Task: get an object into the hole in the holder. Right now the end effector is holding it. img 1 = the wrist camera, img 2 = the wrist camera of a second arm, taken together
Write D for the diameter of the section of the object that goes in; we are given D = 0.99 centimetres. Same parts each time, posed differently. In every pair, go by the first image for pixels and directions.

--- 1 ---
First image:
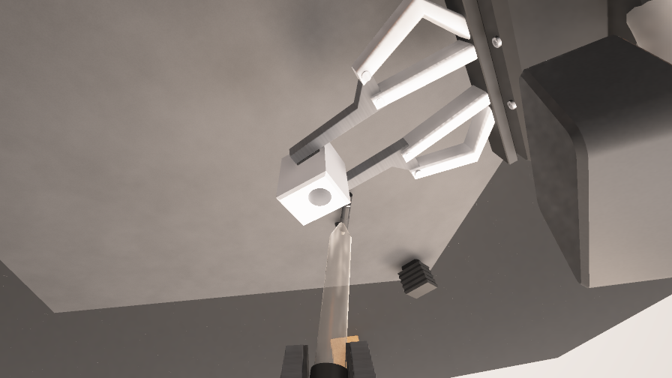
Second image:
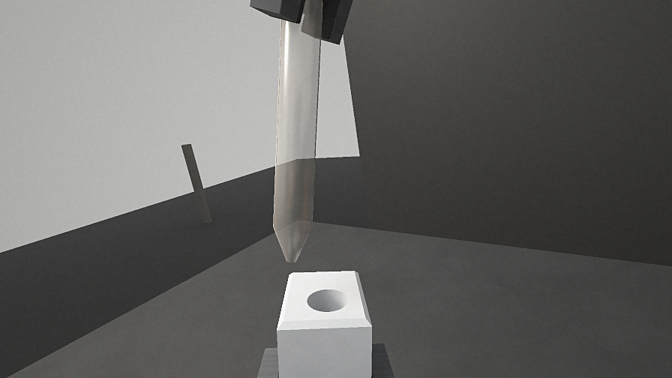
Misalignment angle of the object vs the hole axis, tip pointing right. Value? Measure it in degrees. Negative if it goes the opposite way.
+8

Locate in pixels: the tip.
(341, 224)

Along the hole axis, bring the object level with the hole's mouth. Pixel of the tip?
(339, 203)

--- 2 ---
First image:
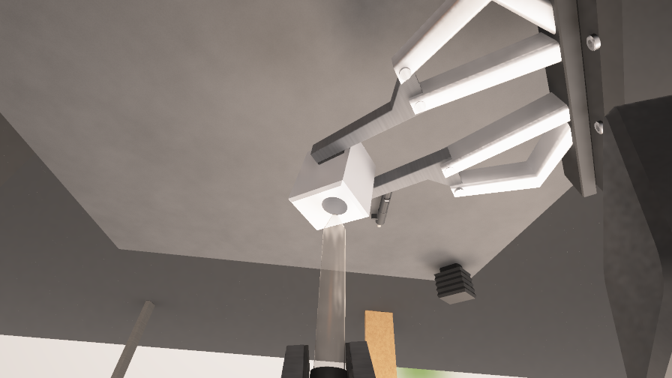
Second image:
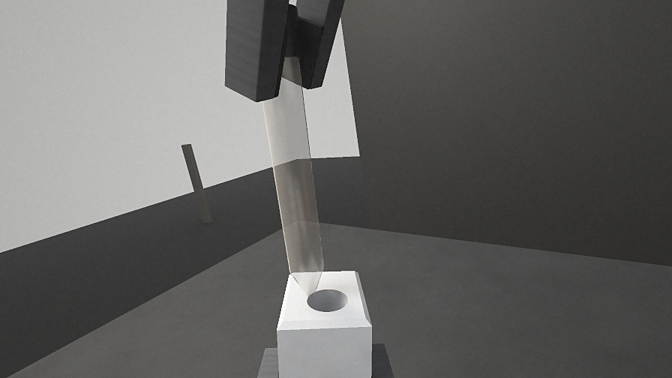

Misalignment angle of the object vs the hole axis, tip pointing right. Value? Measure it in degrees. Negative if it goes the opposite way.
-9

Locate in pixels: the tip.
(335, 215)

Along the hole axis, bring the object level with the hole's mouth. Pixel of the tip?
(335, 214)

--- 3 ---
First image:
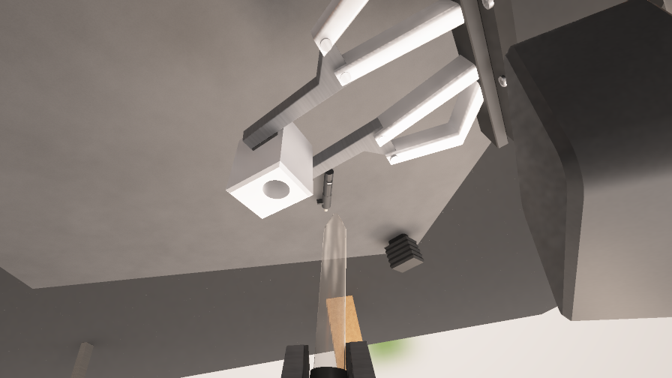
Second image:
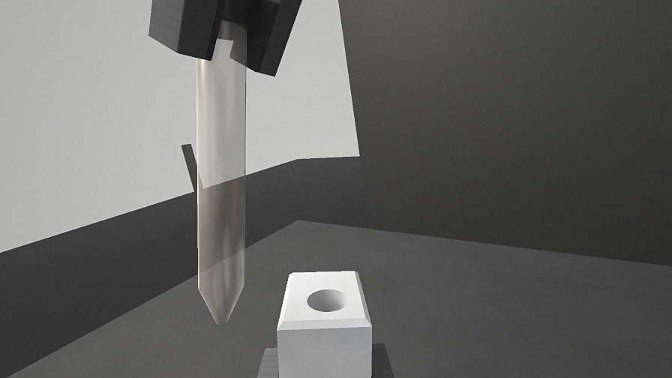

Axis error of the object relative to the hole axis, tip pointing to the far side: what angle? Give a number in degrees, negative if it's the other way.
0

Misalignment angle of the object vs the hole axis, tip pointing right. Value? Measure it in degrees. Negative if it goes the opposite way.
+5

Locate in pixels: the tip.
(335, 214)

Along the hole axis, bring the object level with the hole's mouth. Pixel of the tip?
(335, 207)

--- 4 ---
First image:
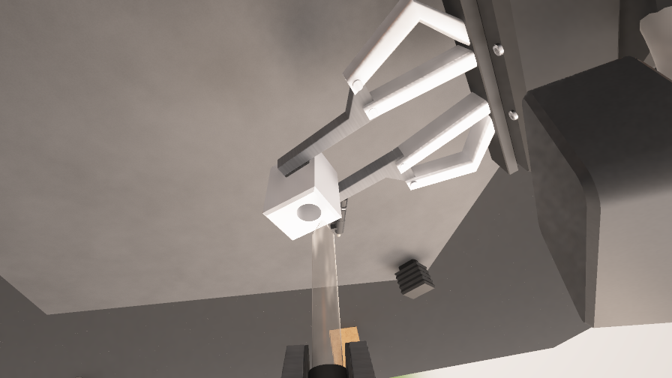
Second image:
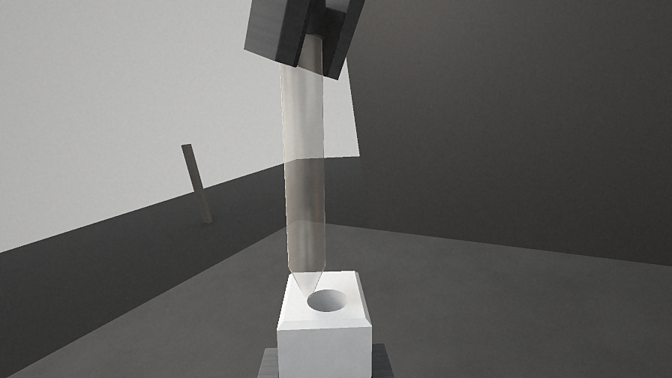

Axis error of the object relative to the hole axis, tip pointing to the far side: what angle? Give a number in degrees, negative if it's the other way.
0

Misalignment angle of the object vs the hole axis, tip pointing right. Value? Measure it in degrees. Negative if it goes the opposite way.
0

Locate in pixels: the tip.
(322, 221)

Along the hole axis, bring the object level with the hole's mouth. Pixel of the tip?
(322, 215)
